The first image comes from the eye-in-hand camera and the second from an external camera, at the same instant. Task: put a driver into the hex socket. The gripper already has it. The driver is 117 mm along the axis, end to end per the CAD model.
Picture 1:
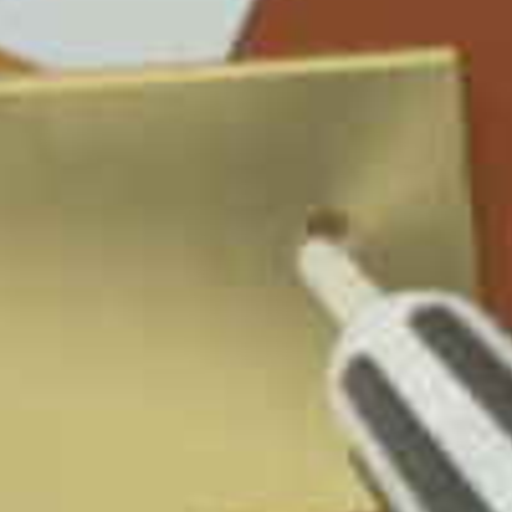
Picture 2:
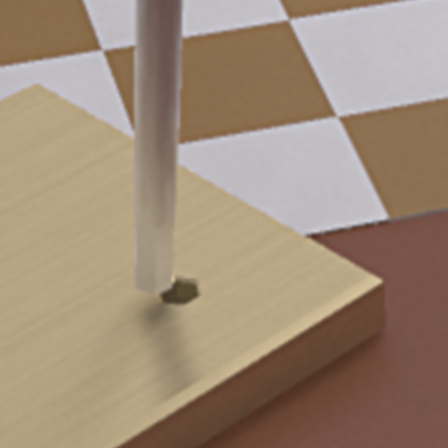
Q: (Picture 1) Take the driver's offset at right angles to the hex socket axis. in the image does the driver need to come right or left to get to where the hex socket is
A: right
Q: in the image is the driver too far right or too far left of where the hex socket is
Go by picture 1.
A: too far left
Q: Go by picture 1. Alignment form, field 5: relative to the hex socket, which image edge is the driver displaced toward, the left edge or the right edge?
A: Left edge
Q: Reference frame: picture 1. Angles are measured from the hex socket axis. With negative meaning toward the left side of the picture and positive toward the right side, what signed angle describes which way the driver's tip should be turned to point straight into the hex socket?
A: +12°
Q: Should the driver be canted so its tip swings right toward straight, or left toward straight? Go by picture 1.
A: Right
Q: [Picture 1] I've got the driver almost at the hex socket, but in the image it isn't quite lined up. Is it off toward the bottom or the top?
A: bottom
